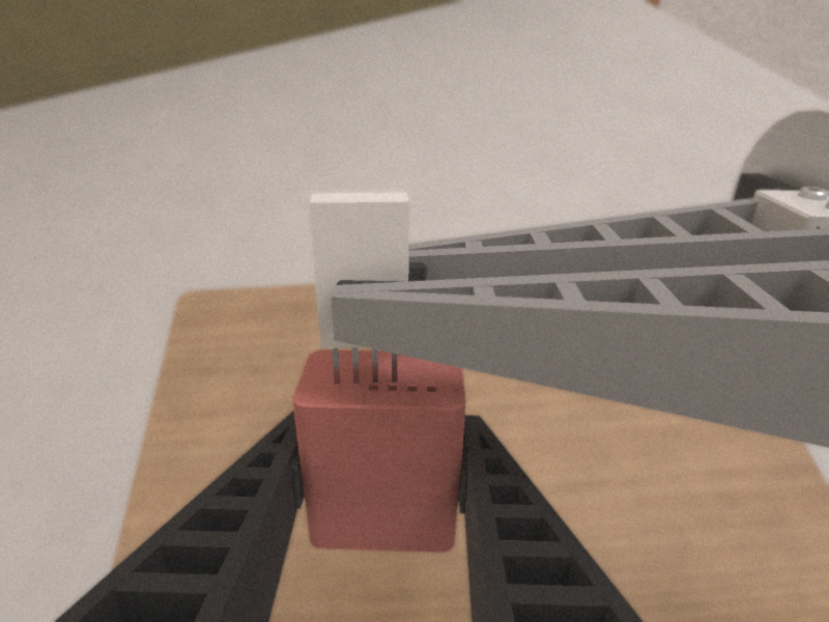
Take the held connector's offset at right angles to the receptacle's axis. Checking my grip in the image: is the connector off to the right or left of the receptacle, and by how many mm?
Left, 7 mm
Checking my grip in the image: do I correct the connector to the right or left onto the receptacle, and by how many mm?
Right, 7 mm
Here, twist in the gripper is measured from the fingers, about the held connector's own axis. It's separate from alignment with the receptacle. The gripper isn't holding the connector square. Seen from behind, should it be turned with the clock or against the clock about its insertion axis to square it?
It should be turned with the clock.
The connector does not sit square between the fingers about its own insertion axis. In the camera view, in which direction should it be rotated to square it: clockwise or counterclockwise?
Clockwise
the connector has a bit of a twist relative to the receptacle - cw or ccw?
ccw
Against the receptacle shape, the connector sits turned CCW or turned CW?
CCW
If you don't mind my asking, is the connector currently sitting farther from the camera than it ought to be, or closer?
farther
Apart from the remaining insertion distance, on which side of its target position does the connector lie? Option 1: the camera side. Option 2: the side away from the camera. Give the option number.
2
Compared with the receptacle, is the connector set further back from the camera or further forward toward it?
Further back
